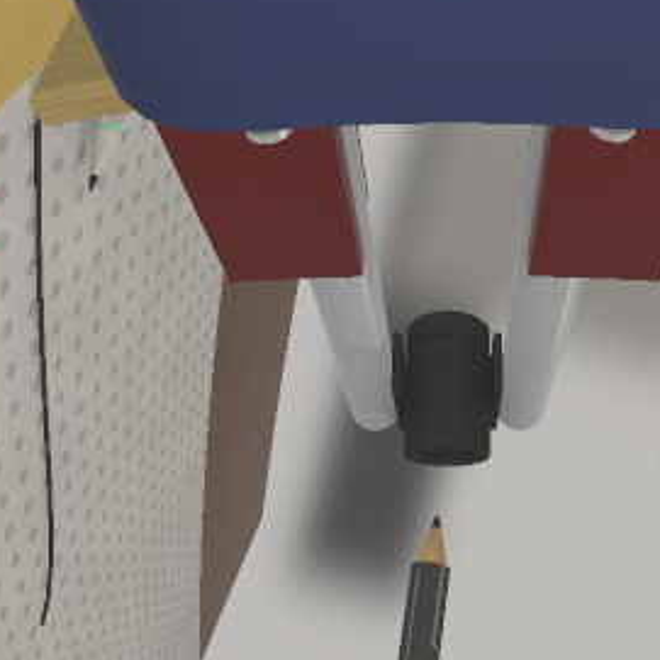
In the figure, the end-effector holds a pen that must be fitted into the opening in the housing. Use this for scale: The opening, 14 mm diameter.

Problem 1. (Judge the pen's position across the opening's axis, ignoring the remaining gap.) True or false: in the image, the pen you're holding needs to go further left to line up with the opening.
False
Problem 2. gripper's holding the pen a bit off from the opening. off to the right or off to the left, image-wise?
to the left
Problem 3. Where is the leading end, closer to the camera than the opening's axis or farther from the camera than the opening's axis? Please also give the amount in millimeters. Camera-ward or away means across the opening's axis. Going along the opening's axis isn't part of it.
Can't tell exactly from this view: probably between 0.0 mm and 11.0 mm farther. A closer look or another angle would help.
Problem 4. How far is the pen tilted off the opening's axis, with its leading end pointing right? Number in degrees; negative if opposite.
6
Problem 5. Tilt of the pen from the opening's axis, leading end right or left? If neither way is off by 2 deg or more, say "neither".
right
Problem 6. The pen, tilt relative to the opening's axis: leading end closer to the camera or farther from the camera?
farther
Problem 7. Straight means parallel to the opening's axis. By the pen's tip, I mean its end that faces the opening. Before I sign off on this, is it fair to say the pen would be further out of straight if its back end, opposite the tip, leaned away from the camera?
No
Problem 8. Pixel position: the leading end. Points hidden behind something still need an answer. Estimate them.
(437, 516)
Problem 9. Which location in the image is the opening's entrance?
(447, 457)
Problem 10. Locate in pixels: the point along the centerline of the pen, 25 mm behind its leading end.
(424, 618)
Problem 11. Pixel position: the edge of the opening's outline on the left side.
(417, 456)
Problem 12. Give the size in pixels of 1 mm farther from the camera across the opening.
1.0
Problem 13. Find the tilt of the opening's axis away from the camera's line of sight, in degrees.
76 deg
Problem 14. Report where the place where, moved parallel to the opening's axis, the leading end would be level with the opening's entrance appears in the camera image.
(438, 459)
